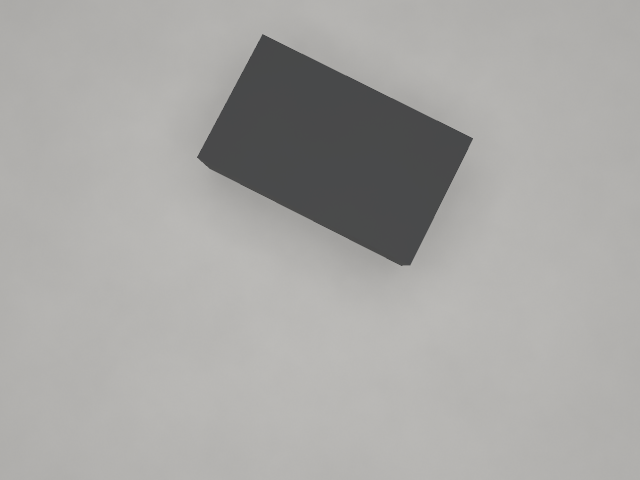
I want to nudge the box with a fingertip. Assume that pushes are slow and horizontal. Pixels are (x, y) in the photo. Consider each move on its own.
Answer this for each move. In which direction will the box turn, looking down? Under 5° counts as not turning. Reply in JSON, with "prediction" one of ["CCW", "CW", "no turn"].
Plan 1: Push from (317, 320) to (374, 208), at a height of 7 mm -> {"prediction": "CCW"}
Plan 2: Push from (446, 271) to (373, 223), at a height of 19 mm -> {"prediction": "CW"}
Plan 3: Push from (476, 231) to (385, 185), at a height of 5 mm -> {"prediction": "no turn"}
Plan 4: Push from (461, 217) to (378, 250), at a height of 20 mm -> {"prediction": "CW"}
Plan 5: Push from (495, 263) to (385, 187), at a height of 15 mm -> {"prediction": "no turn"}
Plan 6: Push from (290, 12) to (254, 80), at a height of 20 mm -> {"prediction": "CCW"}
